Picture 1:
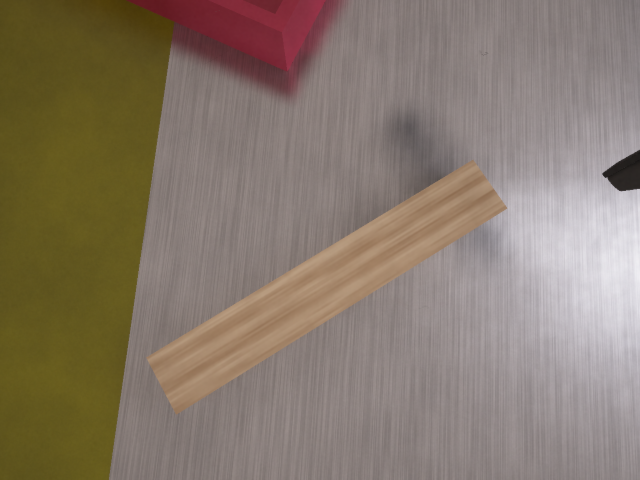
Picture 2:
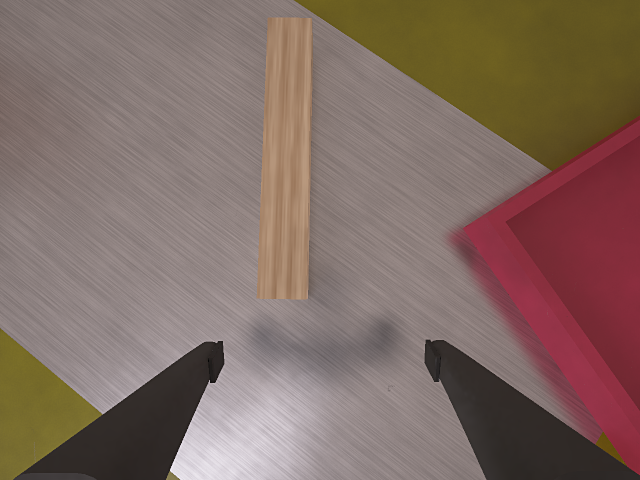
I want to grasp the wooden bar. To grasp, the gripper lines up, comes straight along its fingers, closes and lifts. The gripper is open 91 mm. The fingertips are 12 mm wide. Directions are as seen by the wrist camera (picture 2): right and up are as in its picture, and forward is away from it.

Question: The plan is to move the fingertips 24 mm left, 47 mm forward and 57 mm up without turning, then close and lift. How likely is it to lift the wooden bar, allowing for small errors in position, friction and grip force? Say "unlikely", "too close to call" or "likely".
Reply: too close to call
